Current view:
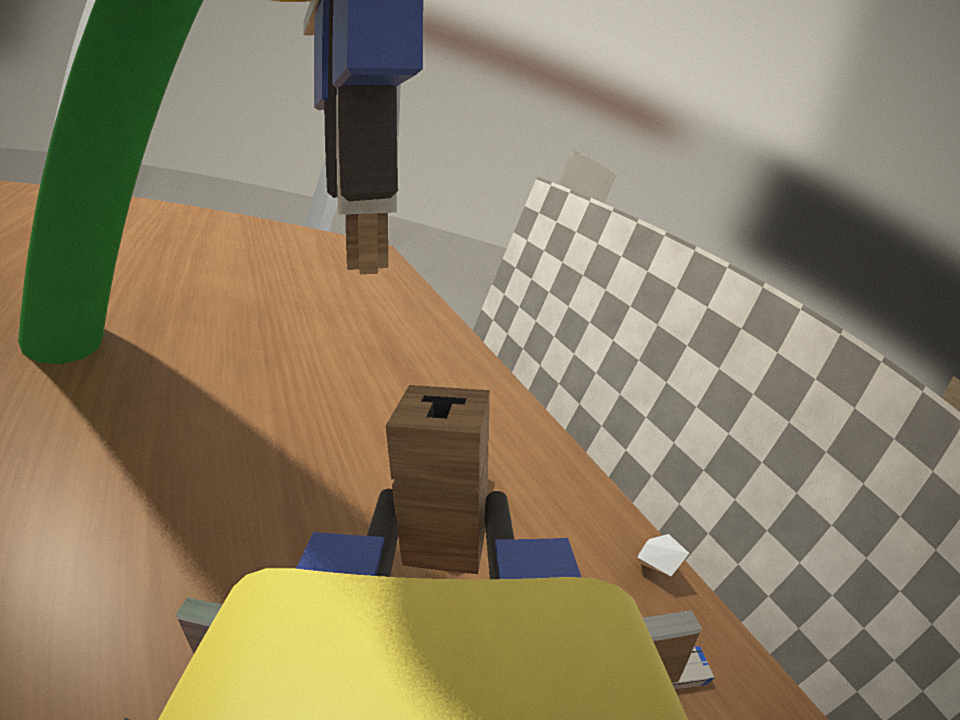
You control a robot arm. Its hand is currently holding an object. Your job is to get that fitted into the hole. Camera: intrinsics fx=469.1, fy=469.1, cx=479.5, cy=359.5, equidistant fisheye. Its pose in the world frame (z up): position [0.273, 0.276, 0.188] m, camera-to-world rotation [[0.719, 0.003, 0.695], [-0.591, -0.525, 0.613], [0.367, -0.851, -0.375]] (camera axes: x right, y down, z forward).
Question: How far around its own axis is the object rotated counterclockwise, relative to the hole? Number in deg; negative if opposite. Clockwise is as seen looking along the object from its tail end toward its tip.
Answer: +22.1

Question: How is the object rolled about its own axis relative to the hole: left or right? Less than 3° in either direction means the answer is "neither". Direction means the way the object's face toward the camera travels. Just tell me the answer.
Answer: right

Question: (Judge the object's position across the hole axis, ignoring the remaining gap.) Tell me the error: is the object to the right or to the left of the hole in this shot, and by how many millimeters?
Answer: To the left, 15.0 millimeters

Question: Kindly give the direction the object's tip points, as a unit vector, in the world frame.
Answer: [0.24, -0.25, -0.94]

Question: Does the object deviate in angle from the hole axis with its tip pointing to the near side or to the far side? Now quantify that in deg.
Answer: near side, 1.4°

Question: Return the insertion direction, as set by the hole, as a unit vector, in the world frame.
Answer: [0.26, -0.24, -0.93]

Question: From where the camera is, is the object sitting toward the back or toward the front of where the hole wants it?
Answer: back

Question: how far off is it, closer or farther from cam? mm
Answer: farther, 12.3 mm

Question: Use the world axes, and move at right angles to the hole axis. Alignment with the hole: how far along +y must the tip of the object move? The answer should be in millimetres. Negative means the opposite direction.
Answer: -17.4

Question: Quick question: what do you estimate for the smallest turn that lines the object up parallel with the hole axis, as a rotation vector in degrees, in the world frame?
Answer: [0, -2, 1]

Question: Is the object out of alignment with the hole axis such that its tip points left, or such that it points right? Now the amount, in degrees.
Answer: left, 1.2°
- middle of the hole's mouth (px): (441,406)
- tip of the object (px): (368,270)
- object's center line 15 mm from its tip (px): (366,204)
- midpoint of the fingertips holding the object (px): (359,197)
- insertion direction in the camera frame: [-0.01, 0.92, 0.39]
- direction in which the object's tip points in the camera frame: [-0.03, 0.93, 0.36]
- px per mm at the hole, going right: 4.4
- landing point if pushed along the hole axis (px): (376,387)
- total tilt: 1.8°
